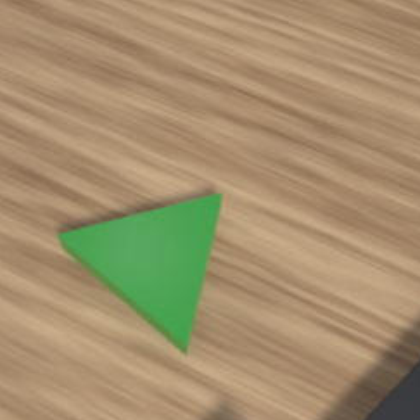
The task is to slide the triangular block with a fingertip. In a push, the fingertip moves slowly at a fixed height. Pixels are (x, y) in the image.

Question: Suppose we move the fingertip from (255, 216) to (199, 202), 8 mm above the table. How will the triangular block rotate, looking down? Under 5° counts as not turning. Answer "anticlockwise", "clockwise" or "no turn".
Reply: anticlockwise
